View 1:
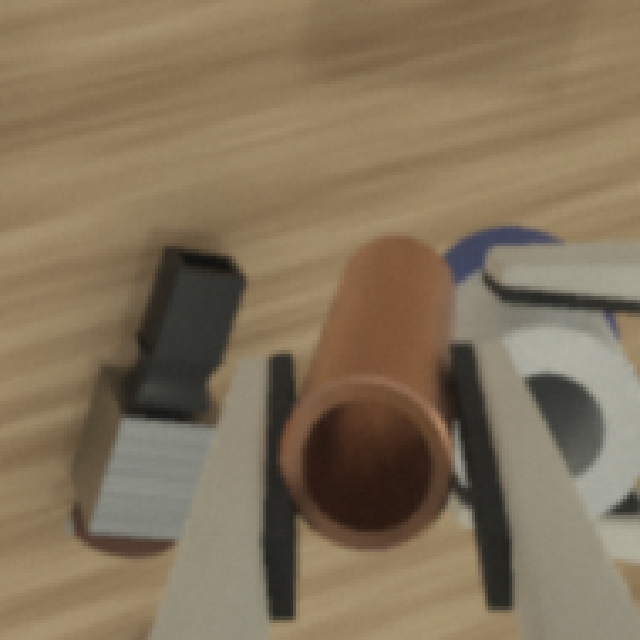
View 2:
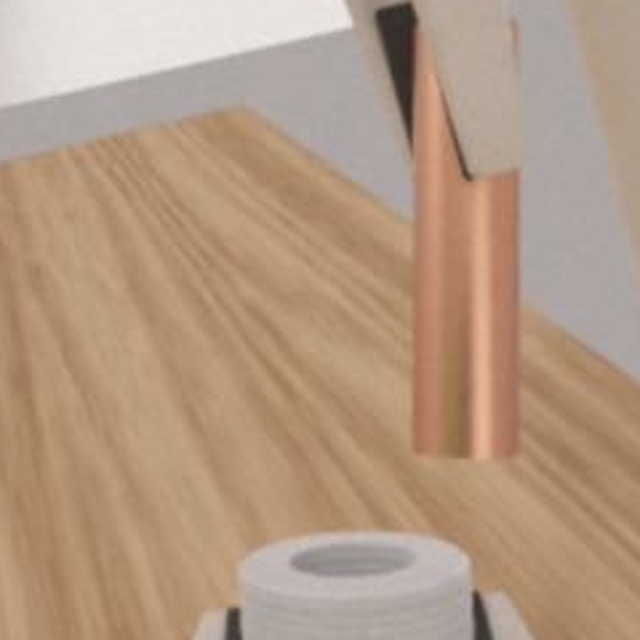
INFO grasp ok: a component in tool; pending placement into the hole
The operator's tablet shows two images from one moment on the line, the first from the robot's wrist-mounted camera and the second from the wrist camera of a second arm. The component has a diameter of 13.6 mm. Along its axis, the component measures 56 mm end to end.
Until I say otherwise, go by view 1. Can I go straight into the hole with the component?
Not yet. Swing the component's tail end 3° to the right and 5° further from the camera, pivoting on its leading end. Move the component 0.014 m to the right and 0.022 m further from the camera. Then guide it straight in.
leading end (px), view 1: (397, 293)
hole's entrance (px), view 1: (547, 429)
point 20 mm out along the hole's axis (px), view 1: (573, 506)
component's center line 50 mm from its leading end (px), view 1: (371, 439)
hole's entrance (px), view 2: (352, 559)
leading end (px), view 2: (465, 453)
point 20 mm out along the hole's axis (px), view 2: (342, 376)
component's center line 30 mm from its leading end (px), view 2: (466, 220)
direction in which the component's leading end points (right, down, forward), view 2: [-0.01, 1.00, -0.08]
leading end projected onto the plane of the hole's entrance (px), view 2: (469, 509)
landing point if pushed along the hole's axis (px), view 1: (395, 274)
